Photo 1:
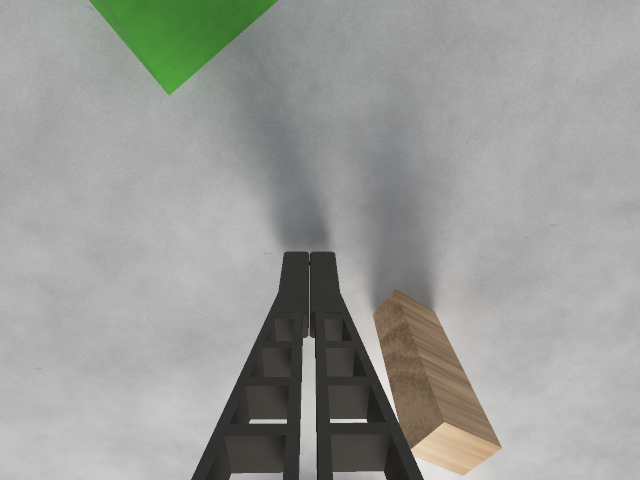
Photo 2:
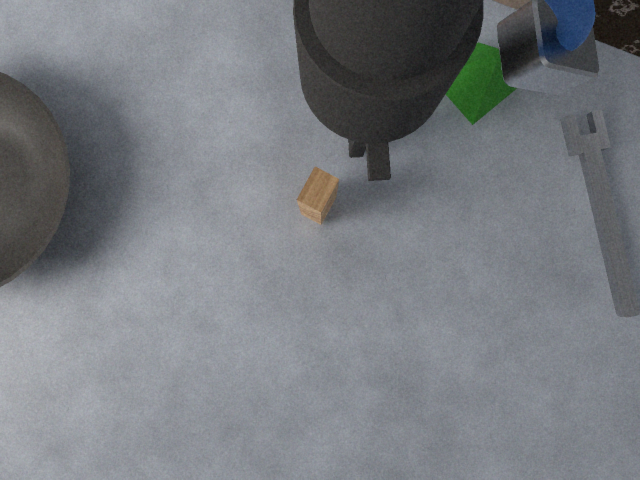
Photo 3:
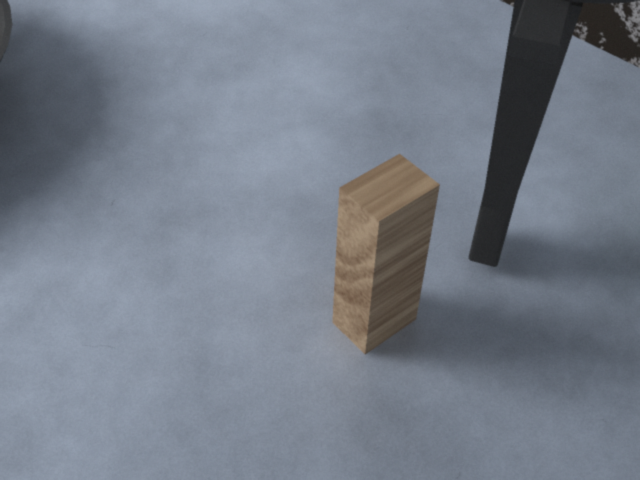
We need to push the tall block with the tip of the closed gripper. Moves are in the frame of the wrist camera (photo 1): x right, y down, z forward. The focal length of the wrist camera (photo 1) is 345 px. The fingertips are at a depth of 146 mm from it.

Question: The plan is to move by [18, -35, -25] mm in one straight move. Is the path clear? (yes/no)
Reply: yes

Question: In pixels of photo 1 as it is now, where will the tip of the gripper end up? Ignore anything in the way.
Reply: [359, 167]

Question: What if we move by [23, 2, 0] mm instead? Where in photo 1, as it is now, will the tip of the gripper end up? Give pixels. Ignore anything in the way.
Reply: [363, 266]

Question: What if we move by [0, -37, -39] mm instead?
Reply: [305, 151]
